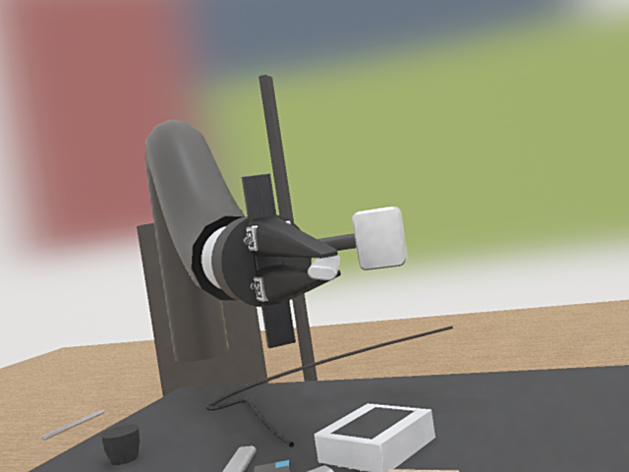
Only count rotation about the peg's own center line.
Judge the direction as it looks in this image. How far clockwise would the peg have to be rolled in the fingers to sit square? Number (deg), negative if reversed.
-14.3

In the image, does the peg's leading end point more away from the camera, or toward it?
toward
